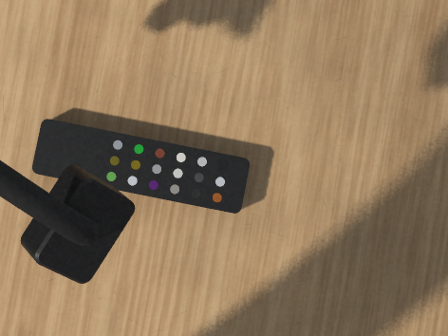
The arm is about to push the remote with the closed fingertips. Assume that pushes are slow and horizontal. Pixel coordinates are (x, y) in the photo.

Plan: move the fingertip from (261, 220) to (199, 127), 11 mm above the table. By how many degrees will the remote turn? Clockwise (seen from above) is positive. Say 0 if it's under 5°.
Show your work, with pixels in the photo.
In the photo, it goes mostly up.
The center of mass is at (141, 166).
The push's line passes right of the center of mass.
Pushing up, right of the center of mass, turns it counterclockwise.
Answer: -26
